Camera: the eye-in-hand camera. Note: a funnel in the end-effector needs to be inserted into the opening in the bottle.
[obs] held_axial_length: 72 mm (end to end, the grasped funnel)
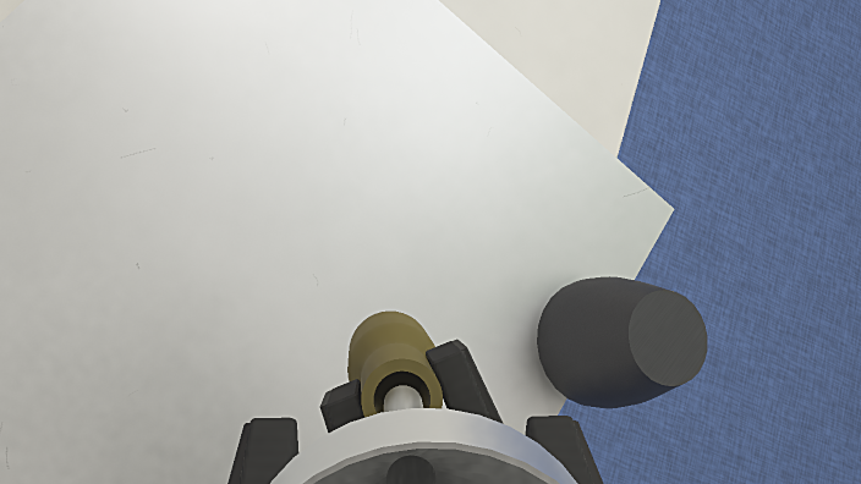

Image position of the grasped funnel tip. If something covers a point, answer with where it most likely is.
(402, 403)
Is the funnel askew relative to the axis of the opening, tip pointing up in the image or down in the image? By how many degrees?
Up, 10°
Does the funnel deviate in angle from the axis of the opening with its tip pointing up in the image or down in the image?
Up
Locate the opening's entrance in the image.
(402, 399)
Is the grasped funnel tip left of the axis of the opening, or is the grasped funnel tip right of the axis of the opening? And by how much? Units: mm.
Left, 0.1 mm
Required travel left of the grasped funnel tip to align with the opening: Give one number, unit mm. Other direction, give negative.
-0.1
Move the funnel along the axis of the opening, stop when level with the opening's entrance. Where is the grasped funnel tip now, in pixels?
(401, 399)
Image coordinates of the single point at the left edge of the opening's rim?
(373, 400)
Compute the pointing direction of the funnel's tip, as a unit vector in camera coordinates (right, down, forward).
[-0.02, -0.15, 0.99]
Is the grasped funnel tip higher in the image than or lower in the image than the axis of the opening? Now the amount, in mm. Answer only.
Higher, 0.1 mm
